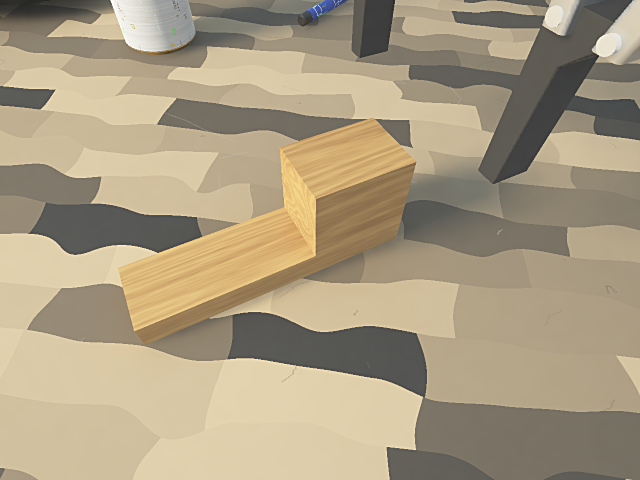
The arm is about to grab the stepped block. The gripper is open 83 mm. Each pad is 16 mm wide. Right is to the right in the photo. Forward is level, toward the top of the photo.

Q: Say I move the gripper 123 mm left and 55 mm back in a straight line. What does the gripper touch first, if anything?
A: Nothing
